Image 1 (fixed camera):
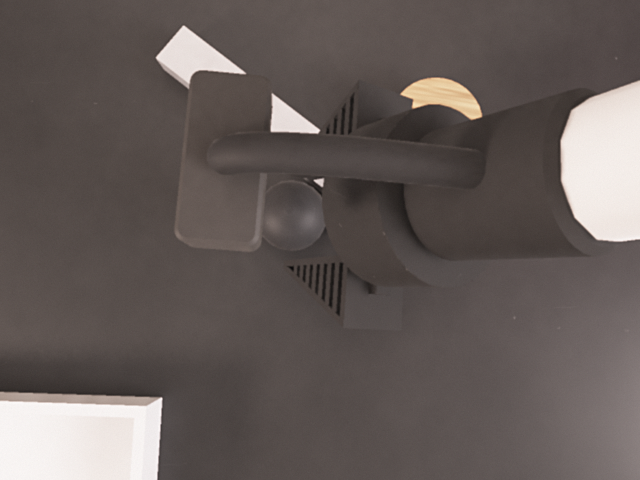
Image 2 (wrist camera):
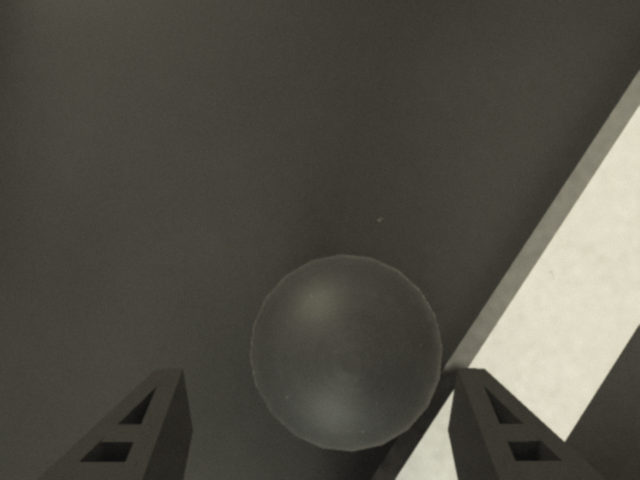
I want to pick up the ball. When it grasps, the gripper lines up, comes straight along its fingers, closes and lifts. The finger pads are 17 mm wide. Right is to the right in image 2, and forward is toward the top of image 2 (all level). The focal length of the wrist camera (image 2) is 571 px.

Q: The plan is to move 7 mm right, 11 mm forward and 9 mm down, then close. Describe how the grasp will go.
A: It slips out of the fingers as they lift.

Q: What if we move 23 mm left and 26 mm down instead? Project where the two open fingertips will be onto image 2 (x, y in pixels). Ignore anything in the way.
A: (117, 377) and (331, 376)

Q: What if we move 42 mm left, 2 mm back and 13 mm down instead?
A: (7, 399) and (245, 399)

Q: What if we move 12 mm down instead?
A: (200, 389) and (439, 389)

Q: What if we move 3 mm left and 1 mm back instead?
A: (171, 405) and (436, 404)

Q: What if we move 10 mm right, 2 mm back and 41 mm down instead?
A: (260, 377) and (453, 376)

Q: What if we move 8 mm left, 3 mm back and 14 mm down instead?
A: (166, 403) and (400, 402)
